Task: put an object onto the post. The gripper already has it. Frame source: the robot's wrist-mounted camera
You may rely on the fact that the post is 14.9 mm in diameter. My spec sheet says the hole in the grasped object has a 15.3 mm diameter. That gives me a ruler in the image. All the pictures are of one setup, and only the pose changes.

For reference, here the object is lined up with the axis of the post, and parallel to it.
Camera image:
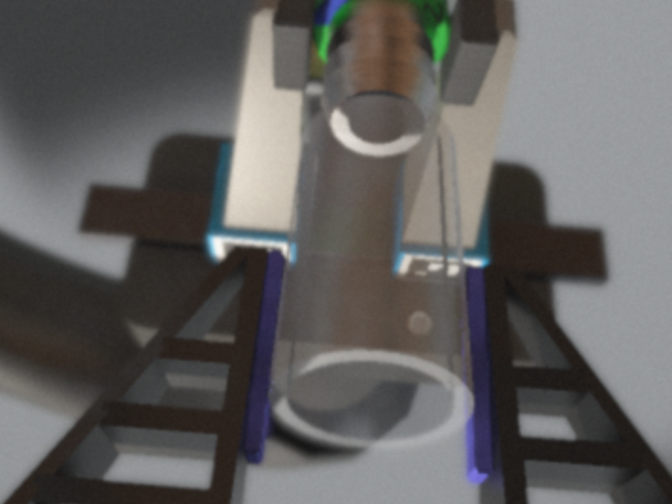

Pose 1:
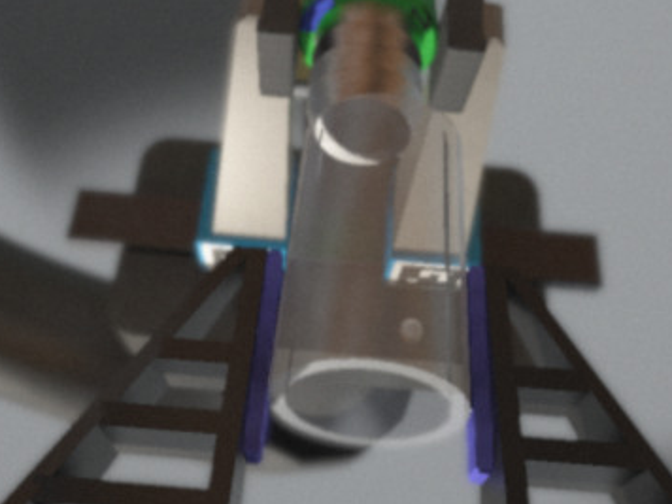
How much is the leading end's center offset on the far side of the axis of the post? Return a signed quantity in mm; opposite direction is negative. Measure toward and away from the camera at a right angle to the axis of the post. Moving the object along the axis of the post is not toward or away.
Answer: -0.5
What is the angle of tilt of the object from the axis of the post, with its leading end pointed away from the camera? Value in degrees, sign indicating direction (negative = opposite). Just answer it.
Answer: -2.8
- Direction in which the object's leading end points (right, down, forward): [0.09, -0.68, 0.73]

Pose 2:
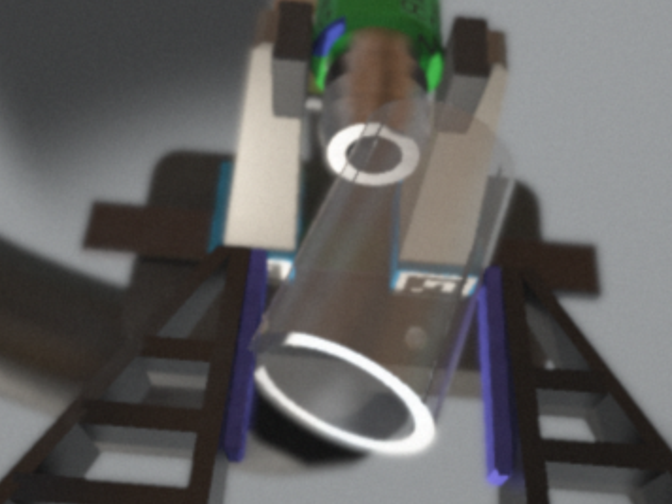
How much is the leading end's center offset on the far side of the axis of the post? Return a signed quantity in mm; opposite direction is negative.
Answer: -5.4
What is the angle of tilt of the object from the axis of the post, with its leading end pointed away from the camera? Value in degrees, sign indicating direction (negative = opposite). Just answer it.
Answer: -0.5
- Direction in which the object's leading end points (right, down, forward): [0.39, -0.62, 0.68]

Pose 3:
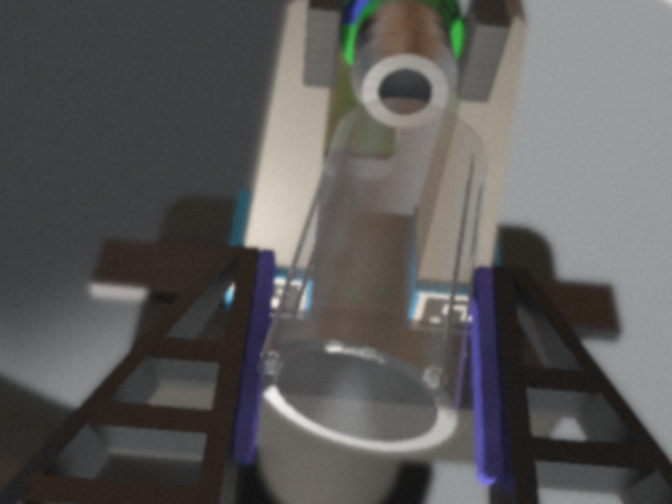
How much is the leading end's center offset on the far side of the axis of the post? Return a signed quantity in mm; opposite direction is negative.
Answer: 0.0
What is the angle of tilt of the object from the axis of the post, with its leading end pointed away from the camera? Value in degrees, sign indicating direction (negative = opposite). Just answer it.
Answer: -10.1
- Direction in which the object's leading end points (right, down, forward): [0.23, -0.62, 0.75]

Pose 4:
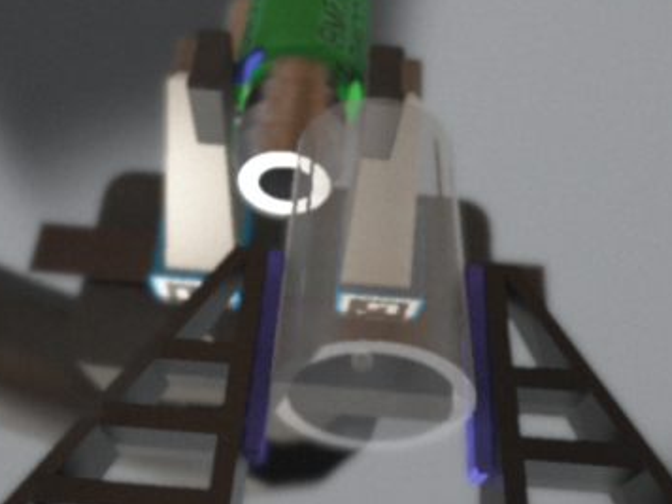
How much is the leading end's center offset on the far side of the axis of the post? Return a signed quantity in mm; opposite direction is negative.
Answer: -8.8
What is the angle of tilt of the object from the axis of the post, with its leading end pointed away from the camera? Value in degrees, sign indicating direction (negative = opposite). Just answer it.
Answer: 2.1
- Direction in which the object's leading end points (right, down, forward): [0.05, -0.61, 0.79]

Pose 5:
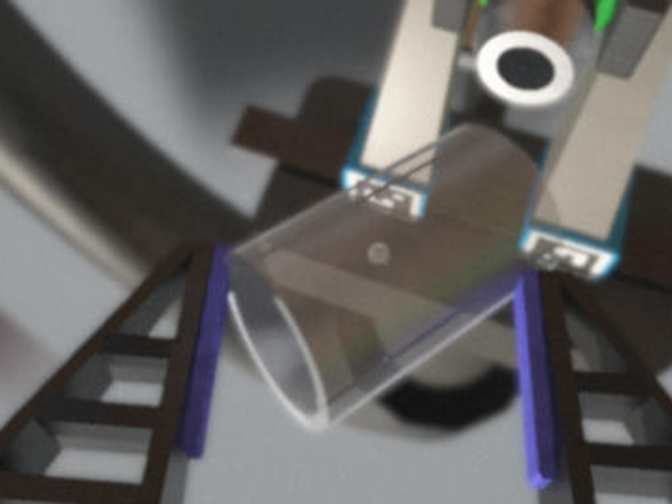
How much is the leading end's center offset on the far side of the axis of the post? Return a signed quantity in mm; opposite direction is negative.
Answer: 5.3
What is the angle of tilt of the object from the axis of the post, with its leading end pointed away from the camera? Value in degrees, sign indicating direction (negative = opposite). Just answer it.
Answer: 1.7
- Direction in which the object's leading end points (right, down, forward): [0.81, -0.35, 0.47]

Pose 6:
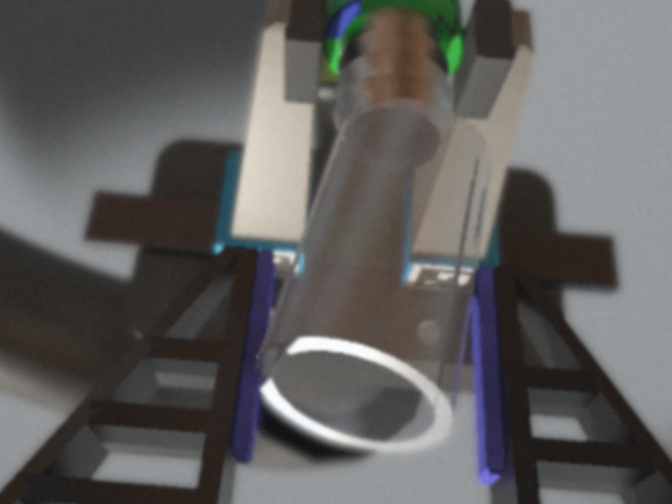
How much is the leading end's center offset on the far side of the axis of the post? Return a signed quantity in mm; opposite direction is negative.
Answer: 0.3
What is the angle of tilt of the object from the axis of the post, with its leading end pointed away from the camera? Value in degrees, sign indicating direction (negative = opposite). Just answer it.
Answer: 2.1
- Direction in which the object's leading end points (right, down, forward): [0.26, -0.61, 0.75]

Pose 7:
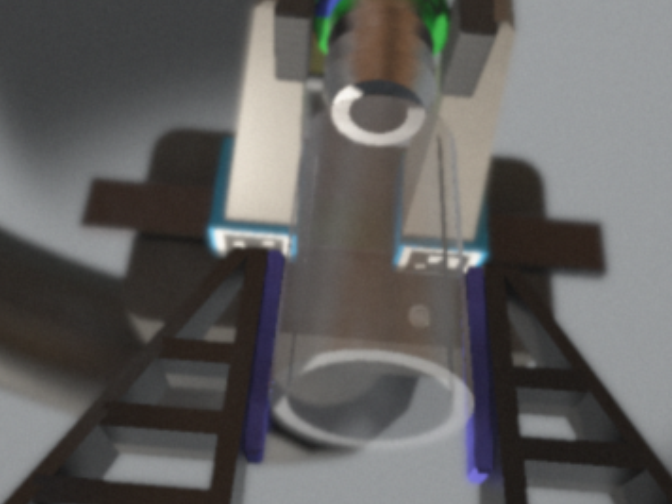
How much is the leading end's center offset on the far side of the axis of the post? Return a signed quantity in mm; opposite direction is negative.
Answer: 0.1
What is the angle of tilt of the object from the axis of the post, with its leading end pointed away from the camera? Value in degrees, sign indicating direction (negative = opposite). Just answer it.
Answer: 0.1
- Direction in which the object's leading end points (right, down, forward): [0.06, -0.64, 0.76]
